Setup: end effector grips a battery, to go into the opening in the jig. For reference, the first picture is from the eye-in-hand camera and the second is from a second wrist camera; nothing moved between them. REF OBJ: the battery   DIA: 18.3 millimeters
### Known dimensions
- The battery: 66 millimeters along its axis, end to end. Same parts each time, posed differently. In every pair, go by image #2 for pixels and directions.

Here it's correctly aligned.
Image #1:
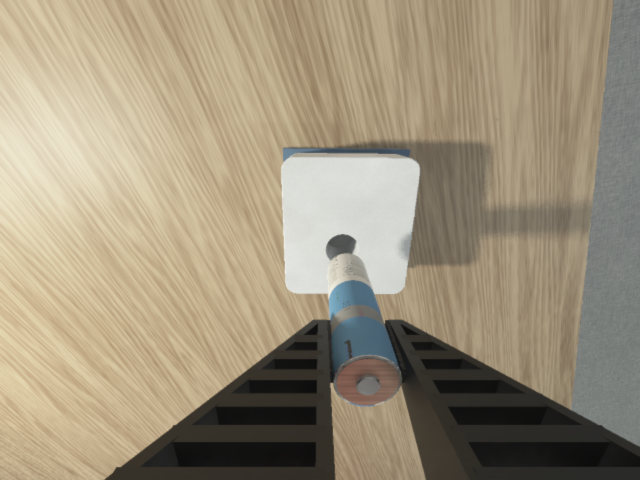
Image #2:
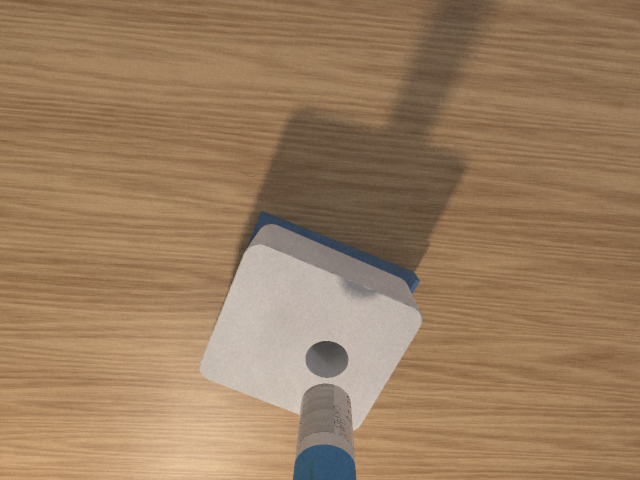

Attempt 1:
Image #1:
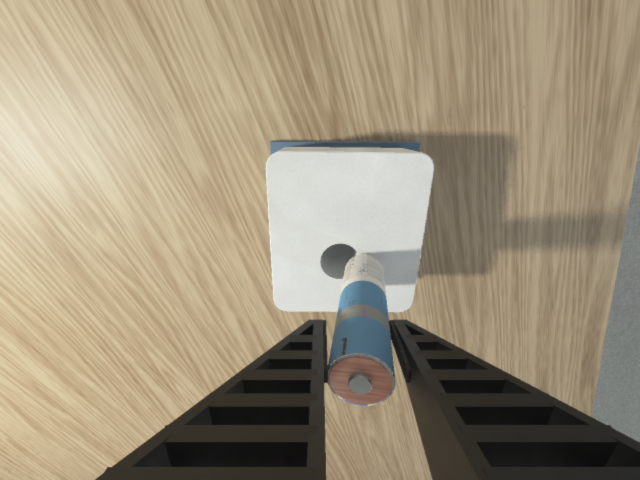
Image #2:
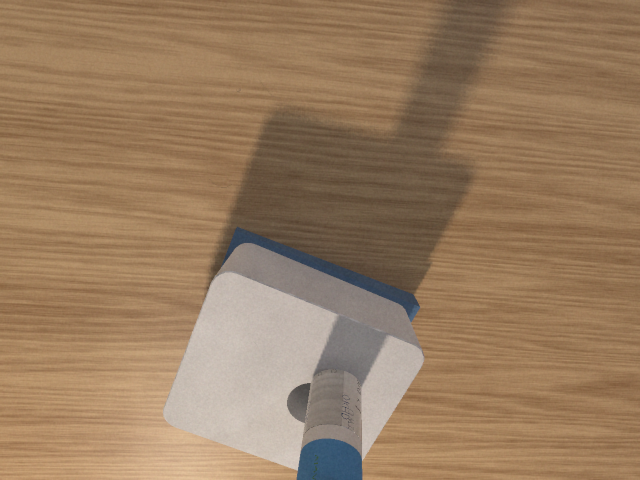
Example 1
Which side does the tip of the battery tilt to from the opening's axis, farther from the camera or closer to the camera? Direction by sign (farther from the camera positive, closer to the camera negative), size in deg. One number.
-8.2
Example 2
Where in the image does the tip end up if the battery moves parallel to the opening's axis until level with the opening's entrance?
(335, 384)

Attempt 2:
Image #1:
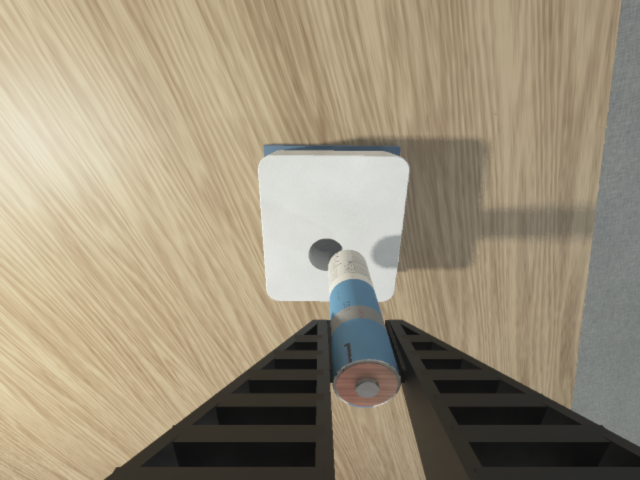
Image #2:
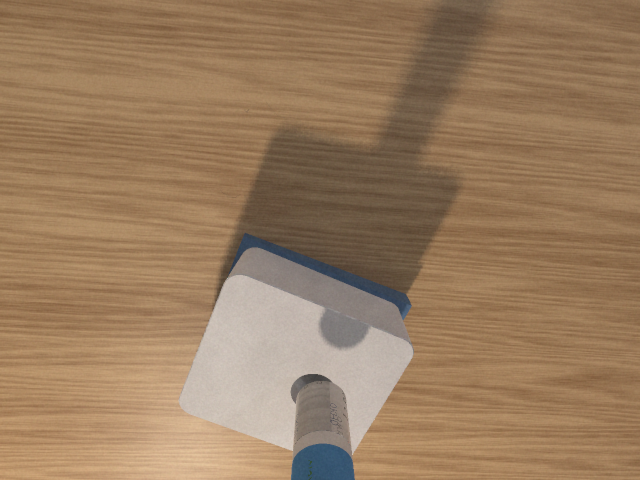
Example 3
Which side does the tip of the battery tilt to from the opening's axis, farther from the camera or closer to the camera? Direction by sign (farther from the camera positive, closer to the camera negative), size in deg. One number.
-1.1
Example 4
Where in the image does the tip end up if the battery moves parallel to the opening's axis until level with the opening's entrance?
(321, 374)

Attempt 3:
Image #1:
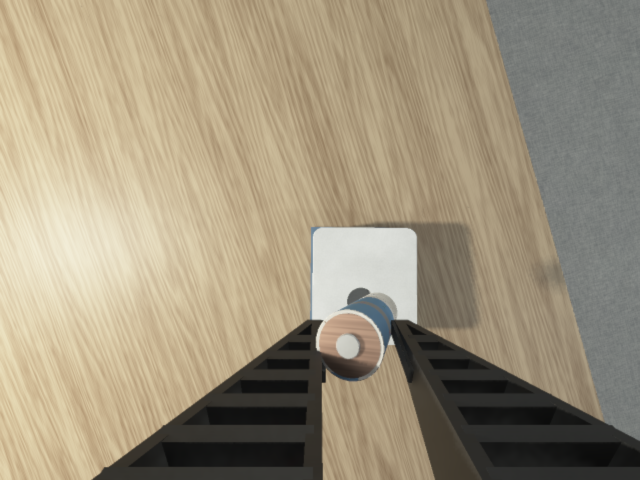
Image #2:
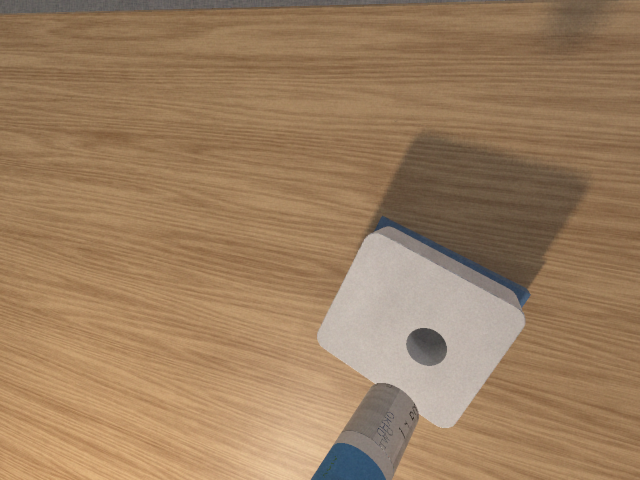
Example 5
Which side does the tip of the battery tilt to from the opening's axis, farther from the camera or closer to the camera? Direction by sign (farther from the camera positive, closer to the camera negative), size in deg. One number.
-17.1
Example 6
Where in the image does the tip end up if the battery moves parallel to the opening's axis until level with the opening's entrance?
(415, 340)

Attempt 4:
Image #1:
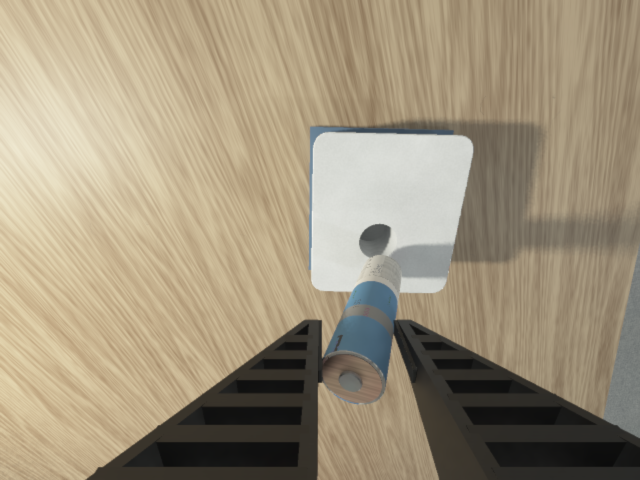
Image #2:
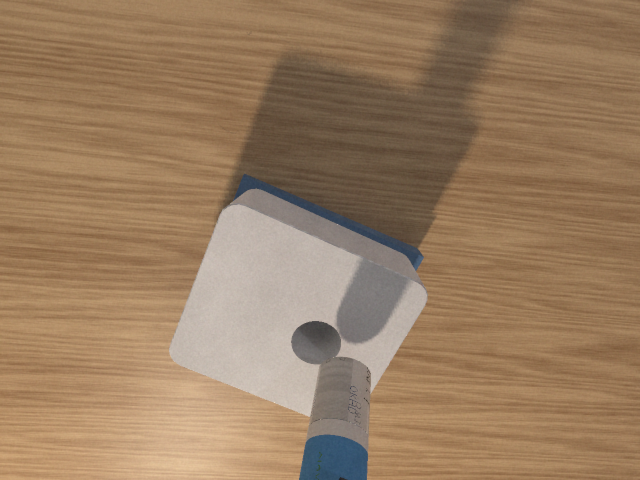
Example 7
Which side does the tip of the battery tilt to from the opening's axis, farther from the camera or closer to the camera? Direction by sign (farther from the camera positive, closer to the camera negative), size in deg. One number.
-17.5
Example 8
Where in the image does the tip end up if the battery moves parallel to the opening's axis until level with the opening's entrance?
(343, 352)

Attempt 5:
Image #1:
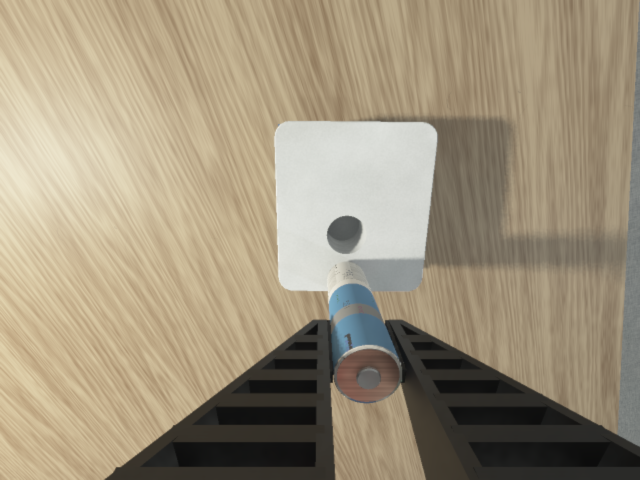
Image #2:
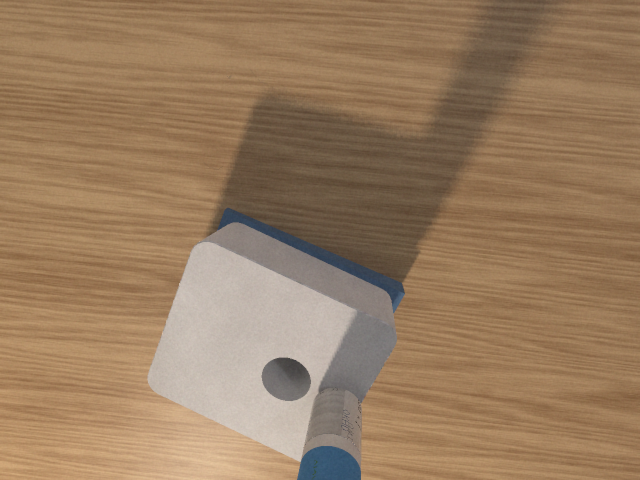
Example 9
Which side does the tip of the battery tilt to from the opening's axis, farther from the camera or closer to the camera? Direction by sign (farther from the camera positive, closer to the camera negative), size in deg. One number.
0.0
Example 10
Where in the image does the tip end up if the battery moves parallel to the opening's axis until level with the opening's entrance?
(337, 403)
